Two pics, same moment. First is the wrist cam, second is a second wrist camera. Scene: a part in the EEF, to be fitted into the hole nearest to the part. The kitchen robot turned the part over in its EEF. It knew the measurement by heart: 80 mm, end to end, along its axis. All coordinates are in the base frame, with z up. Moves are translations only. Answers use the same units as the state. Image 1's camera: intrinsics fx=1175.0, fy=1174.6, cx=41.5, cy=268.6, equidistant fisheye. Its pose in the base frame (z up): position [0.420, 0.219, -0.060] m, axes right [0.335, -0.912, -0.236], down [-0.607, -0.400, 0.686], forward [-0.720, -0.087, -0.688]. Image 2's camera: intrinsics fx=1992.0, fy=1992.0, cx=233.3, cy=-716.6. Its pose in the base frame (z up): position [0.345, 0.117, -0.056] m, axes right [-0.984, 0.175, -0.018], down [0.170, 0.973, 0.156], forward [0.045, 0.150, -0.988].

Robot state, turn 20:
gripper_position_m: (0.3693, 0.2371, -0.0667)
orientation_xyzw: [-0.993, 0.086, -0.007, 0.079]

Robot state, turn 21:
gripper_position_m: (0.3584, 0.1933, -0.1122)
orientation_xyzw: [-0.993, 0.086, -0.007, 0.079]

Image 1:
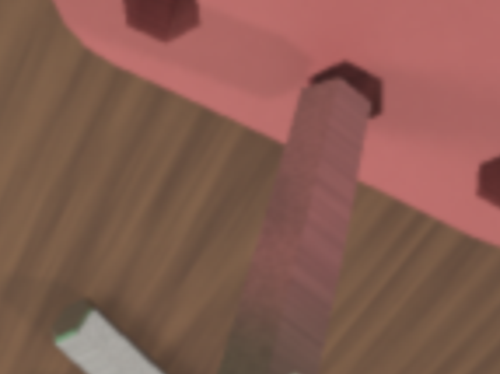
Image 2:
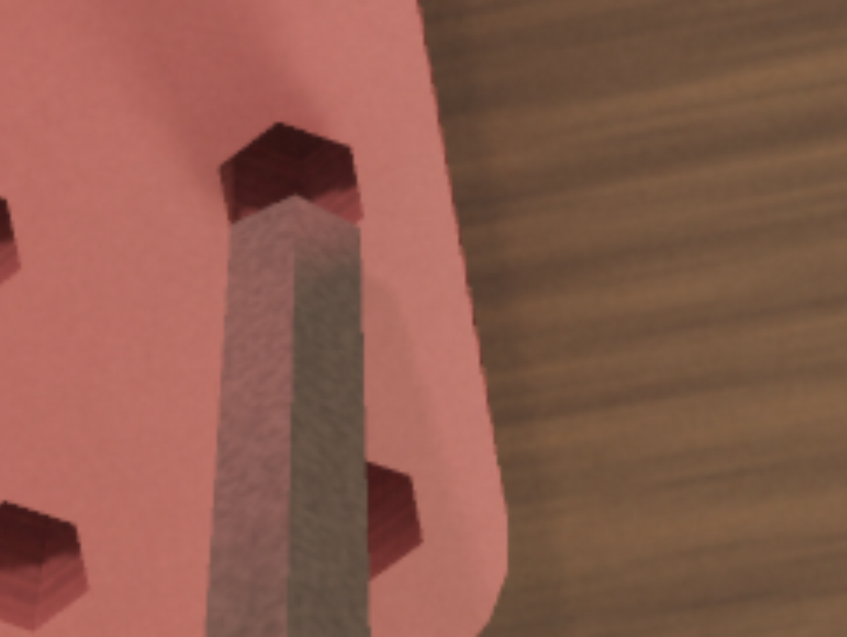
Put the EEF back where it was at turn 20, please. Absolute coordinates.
(0.3693, 0.2371, -0.0667)
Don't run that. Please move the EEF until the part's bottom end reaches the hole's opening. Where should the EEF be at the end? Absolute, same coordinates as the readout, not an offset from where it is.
(0.3584, 0.1920, -0.1158)
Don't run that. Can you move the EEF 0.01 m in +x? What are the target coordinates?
(0.3684, 0.1933, -0.1122)
